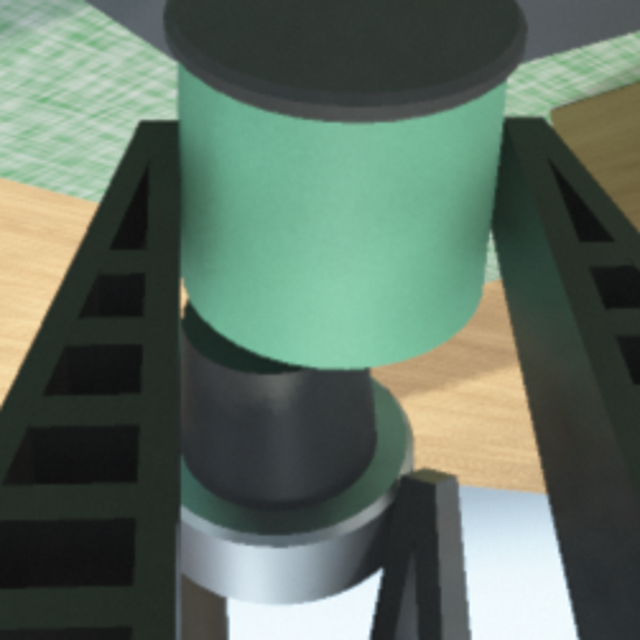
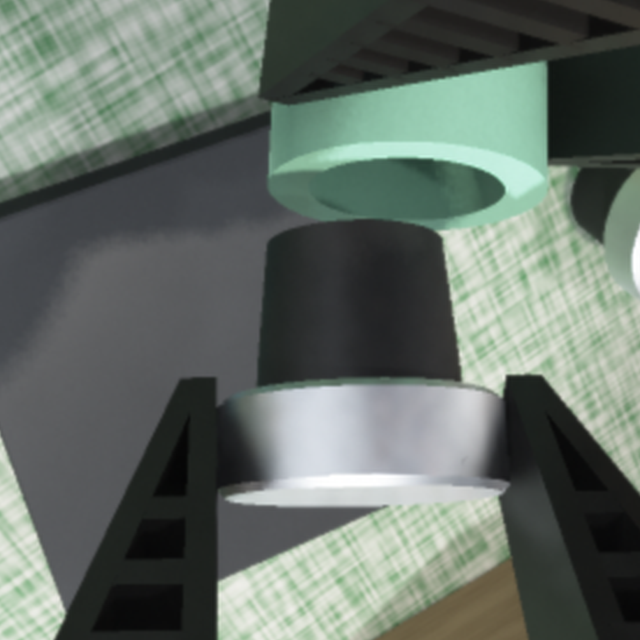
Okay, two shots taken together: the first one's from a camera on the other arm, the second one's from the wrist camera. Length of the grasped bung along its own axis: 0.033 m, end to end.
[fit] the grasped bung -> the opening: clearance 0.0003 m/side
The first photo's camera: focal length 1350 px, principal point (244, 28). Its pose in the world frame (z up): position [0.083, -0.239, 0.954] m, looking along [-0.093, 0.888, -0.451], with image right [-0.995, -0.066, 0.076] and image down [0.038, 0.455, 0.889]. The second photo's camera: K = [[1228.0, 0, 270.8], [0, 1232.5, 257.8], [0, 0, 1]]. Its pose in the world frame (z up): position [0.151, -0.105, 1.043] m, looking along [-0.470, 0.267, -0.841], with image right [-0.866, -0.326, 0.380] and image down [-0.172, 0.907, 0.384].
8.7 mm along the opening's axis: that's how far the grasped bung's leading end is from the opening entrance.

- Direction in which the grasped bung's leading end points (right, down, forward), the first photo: [-0.05, -0.89, -0.45]
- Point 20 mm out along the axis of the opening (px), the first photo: (325, 384)
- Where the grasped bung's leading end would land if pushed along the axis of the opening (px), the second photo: (356, 183)
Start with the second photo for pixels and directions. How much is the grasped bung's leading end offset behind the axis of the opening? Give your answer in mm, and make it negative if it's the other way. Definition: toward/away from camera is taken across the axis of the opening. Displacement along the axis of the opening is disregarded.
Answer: -3
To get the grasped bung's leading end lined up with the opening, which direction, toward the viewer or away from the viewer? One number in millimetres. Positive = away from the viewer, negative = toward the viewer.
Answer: 3
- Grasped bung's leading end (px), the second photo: (354, 245)
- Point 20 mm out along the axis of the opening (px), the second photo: (403, 333)
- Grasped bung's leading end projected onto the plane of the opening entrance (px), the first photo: (273, 259)
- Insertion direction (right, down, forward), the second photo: [0.05, -0.96, 0.26]
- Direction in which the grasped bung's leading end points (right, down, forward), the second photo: [-0.02, -0.96, 0.26]
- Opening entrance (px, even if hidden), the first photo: (331, 264)
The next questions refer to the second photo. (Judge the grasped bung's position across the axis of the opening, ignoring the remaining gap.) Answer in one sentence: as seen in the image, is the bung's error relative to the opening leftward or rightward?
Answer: Its error is leftward.
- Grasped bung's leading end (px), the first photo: (272, 313)
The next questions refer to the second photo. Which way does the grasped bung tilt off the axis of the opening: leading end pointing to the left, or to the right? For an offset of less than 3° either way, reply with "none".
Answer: Left
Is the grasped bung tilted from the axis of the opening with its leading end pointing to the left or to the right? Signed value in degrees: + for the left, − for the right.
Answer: 4
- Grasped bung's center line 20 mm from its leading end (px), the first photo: (278, 430)
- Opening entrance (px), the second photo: (405, 191)
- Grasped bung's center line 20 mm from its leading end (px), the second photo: (359, 393)
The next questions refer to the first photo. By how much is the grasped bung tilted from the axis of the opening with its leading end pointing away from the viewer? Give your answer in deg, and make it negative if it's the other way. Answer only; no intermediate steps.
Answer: 1
